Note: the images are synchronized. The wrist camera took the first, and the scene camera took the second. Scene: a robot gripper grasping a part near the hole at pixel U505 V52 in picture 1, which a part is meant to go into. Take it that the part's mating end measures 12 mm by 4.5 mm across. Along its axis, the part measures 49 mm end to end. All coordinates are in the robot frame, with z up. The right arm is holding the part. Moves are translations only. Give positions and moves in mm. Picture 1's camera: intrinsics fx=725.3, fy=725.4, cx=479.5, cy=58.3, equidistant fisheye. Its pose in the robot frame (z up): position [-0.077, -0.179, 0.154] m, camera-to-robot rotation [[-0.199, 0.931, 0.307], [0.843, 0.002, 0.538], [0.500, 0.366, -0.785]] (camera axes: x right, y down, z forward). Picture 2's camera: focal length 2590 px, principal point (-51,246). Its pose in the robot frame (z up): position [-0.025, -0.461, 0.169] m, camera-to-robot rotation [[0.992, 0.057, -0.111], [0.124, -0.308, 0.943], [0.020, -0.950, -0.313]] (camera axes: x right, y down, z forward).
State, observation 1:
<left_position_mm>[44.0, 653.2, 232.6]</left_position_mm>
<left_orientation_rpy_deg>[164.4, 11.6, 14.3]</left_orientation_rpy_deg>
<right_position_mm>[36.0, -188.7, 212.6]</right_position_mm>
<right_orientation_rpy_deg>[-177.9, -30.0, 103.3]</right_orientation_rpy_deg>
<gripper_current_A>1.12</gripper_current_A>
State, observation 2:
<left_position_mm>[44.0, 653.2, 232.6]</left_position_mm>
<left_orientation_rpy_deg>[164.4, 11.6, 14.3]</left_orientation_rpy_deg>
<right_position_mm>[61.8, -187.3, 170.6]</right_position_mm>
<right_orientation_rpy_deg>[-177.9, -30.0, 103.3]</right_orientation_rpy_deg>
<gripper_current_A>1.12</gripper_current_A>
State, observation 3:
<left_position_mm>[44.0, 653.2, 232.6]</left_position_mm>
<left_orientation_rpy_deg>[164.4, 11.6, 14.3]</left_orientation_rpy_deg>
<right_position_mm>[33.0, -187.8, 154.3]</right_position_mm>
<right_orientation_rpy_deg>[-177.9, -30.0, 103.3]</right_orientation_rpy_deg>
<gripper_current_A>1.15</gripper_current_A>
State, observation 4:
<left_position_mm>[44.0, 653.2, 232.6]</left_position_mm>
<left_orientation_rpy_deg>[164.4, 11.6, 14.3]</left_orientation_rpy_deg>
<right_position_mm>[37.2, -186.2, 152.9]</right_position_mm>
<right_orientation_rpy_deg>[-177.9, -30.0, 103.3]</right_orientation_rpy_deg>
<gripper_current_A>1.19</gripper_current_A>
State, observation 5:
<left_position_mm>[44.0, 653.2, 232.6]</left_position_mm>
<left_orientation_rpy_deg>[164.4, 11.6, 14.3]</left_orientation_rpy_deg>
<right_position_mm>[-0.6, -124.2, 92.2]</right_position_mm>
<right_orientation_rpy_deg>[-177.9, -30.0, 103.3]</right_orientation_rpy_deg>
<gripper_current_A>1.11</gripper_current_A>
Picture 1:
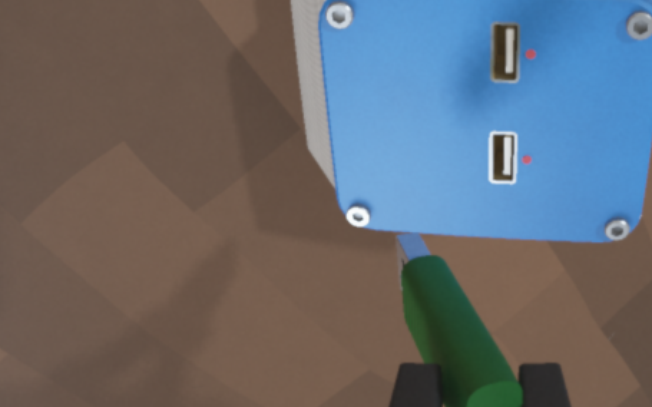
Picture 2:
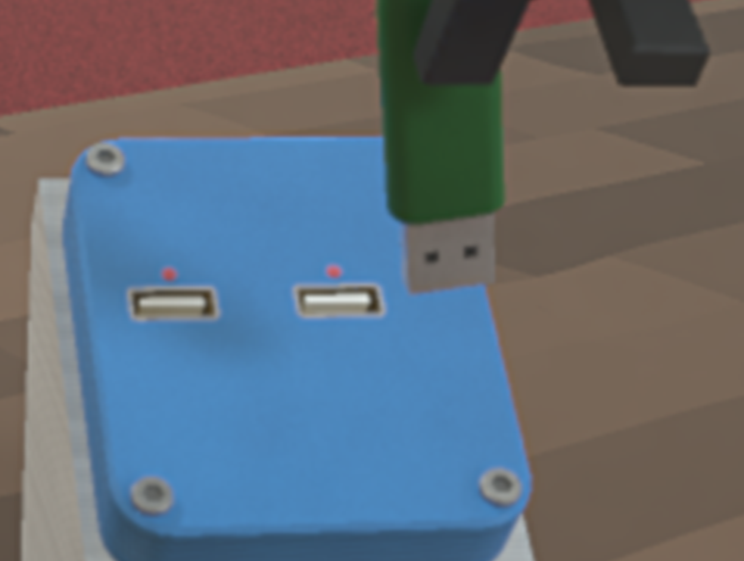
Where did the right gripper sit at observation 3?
[33.0, -187.8, 154.3]
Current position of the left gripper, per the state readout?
[44.0, 653.2, 232.6]
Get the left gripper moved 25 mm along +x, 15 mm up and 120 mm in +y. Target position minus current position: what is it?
[25.0, 120.0, 15.0]
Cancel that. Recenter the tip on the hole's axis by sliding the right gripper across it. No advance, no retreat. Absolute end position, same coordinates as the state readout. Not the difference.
[-35.3, -118.4, 101.7]
